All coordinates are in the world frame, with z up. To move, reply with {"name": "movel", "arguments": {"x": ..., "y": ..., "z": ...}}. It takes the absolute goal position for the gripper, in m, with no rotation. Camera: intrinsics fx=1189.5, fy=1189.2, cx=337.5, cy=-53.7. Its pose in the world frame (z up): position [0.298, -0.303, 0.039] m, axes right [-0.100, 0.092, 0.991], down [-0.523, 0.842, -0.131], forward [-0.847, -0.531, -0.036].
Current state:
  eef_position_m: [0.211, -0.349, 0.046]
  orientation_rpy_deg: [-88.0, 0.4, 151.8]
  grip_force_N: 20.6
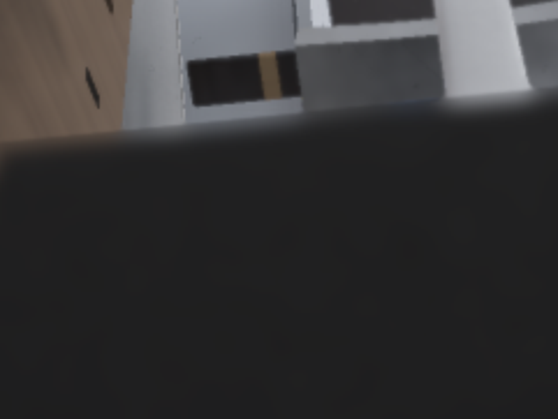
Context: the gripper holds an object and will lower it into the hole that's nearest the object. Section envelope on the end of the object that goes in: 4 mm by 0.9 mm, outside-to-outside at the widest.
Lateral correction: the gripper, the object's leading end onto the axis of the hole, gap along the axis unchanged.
{"name": "movel", "arguments": {"x": 0.208, "y": -0.351, "z": 0.046}}
